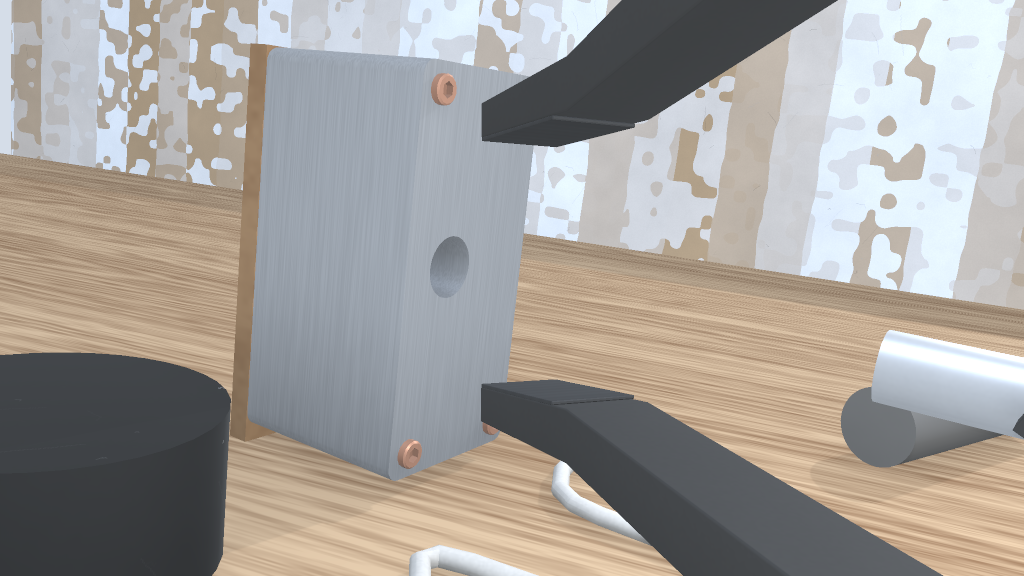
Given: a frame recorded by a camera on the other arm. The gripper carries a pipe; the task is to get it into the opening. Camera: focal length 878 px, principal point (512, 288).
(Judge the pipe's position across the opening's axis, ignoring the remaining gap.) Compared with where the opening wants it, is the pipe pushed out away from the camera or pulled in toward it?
Pushed out
